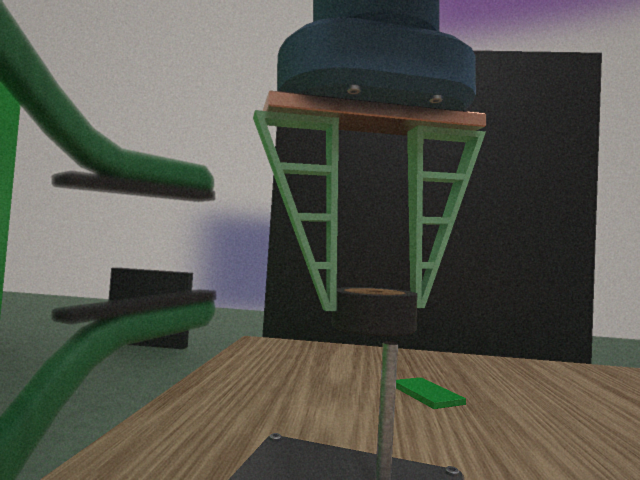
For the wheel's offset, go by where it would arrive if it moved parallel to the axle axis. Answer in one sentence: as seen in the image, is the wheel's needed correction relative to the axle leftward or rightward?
Its needed correction is rightward.

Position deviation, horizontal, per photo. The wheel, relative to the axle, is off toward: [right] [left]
Left

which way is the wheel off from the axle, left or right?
left
